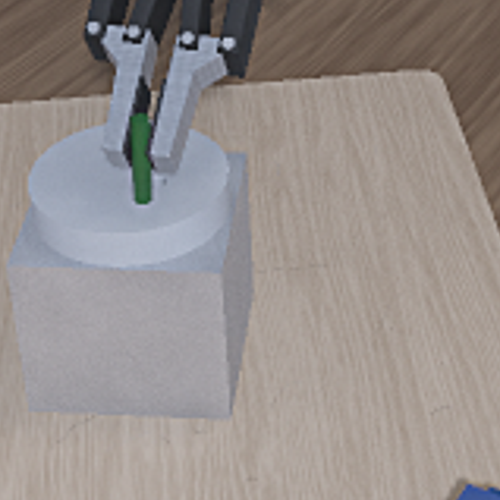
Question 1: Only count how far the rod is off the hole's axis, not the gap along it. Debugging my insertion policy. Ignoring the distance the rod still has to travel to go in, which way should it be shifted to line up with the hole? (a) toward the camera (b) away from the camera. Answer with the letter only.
b

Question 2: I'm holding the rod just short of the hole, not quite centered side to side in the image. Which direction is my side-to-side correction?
Rightward.

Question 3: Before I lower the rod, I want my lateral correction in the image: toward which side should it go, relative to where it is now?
The right.
